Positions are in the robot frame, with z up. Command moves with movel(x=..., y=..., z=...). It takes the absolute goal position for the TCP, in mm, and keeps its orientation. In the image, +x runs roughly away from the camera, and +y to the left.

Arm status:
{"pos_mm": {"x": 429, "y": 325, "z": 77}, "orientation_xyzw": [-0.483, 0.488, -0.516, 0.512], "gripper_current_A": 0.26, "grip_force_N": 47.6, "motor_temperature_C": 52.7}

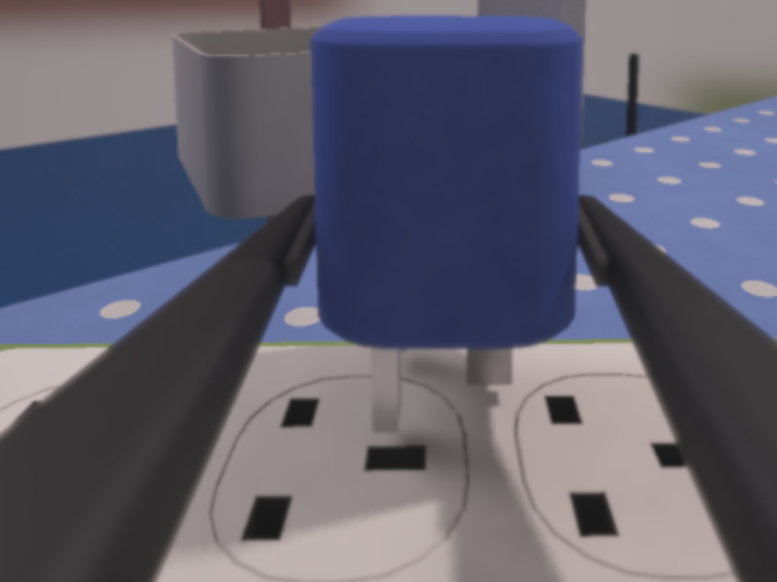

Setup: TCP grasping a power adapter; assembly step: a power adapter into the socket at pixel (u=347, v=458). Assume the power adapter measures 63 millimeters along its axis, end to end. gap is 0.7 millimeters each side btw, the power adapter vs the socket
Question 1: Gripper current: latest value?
0.26 A
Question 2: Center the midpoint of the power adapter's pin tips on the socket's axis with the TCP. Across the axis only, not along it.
movel(x=414, y=340, z=77)
